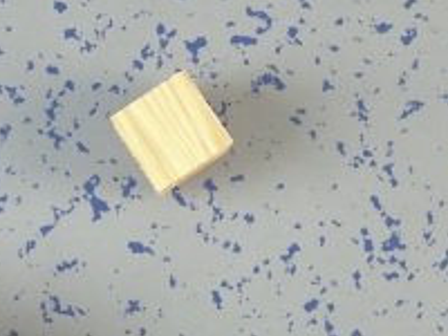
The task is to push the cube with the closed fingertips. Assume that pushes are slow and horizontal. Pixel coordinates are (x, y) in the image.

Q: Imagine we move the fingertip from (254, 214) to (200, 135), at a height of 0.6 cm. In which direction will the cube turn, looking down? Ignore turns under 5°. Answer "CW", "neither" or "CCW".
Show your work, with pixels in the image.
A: In the image, it goes mostly up.
The center of mass is at (171, 135).
The push's line passes right of the center of mass.
Pushing up, right of the center of mass, turns it counterclockwise.
Answer: CCW
